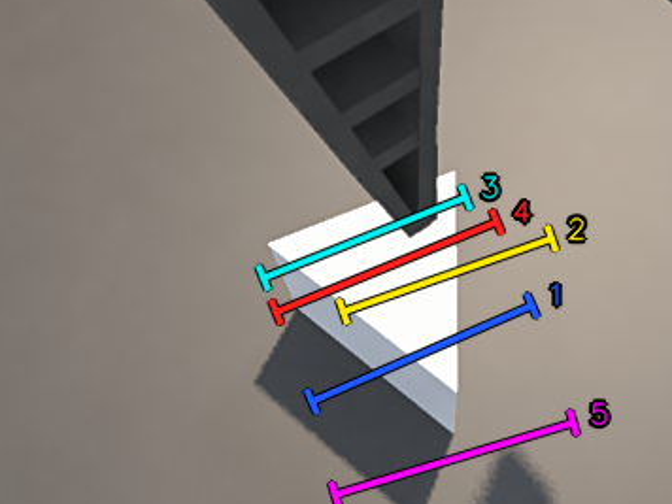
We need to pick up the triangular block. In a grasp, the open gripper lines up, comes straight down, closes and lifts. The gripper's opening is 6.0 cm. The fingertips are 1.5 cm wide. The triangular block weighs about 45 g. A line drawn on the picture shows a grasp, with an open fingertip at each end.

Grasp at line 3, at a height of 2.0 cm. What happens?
It's held firmly, and lifts cleanly.
